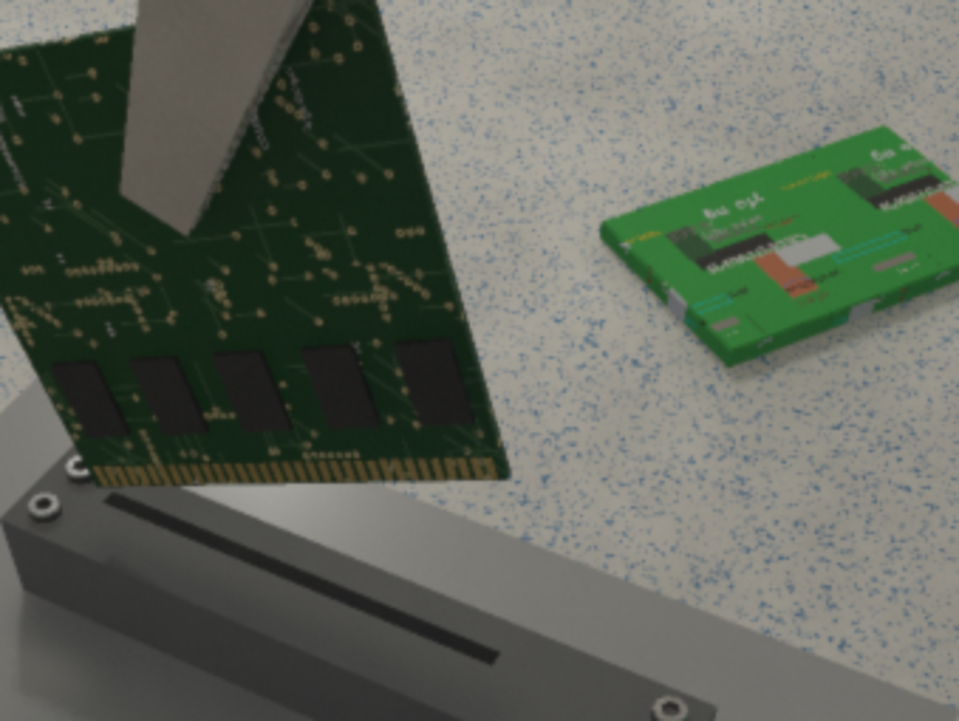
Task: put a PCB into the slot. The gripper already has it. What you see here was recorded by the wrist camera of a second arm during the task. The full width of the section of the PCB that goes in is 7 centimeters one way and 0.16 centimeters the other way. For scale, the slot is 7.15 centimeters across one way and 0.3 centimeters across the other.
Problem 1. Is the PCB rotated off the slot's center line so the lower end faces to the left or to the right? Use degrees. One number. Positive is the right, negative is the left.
+15

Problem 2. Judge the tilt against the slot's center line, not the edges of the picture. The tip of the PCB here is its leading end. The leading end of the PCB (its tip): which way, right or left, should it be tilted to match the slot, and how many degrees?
Left, 15°

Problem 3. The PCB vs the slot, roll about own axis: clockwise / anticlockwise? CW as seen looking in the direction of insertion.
anticlockwise

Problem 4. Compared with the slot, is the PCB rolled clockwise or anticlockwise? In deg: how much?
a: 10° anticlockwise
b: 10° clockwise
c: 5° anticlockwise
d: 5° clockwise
a

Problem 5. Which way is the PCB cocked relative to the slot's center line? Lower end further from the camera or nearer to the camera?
nearer

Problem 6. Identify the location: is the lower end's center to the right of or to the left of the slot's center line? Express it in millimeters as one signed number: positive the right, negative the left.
+1.0

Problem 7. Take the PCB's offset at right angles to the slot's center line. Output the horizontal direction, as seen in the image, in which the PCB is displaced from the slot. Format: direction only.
right

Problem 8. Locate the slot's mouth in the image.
(293, 574)

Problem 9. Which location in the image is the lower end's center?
(290, 481)

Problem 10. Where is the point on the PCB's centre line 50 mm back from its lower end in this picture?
(152, 149)

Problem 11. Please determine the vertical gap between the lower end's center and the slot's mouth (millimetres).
17.4 mm

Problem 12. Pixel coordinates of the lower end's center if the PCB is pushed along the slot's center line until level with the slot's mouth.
(299, 565)
